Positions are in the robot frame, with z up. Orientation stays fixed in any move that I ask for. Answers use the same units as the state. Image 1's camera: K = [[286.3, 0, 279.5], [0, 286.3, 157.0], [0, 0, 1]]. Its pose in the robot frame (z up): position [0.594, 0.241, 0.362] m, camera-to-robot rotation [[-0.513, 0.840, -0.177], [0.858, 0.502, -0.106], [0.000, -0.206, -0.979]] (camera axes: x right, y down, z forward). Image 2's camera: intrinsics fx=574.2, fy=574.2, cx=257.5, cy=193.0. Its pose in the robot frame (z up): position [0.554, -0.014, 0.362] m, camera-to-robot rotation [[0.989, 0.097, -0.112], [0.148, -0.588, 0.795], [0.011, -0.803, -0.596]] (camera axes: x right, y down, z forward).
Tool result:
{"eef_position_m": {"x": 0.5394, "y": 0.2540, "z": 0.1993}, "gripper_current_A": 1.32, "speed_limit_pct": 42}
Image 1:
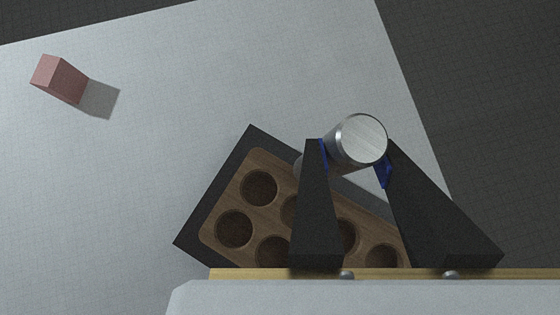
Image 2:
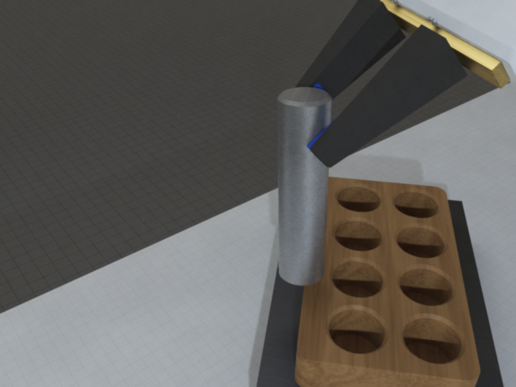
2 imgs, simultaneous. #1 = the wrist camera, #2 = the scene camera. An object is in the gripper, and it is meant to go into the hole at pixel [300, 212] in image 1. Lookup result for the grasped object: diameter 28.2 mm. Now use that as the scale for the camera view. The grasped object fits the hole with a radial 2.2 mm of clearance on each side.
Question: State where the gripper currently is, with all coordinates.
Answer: {"x": 0.5394, "y": 0.2540, "z": 0.1993}
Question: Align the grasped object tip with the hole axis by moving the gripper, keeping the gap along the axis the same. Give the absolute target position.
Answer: {"x": 0.5747, "y": 0.2671, "z": 0.1993}
